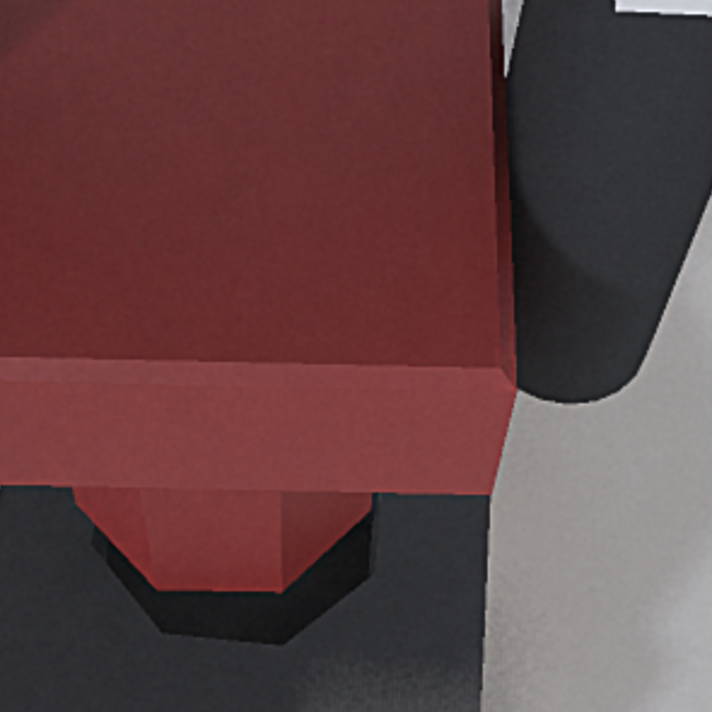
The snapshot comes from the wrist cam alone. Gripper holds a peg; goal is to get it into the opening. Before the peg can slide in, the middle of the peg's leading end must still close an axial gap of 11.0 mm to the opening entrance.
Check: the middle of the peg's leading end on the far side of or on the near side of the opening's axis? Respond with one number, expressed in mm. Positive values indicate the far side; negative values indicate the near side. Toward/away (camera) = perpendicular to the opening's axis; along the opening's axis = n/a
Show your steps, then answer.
Leading end at (227, 455), opening at (240, 504)
Gap along the axis ≈ 11.0 mm
Pushed straight in, it lands at (226, 507)
Its miss has a component of 4.0 px to the near side
Scale that way ≈ 10.1 px/mm
Offset = 4.0 / 10.1 = 0.4 mm
Final answer: -0.4
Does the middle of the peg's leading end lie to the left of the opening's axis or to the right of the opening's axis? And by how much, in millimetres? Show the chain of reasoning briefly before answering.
Leading end at (227, 455), opening at (240, 504)
Gap along the axis ≈ 11.0 mm
Pushed straight in, it lands at (226, 507)
Its miss has a component of 13.8 px left
Scale that way ≈ 10.87 px/mm
Offset = 13.8 / 10.87 = 1.3 mm
Final answer: 1.3 mm left
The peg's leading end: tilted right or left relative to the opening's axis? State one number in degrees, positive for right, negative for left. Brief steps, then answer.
Leading end at (227, 455)
50 mm back along its center line: (206, 150)
If it were straight, that would be at (235, 121)
The difference has a component of 28.1 px left
At about 15.43 px/mm, that's 28.1 / 15.43 = 1.8 mm
Its rear end leans asin(1.8 / 50) = 2° that way, so its leading end points right
Final answer: 2
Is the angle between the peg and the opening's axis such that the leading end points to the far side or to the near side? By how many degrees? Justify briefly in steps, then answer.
If it were straight, the peg would be seen about 26° from end-on
It's seen about 23° from end-on
Its rear end leans 26 - 23 = 3° to the near side, so its leading end points to the far side
Final answer: 3° to the far side
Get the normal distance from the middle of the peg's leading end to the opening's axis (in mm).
1.3
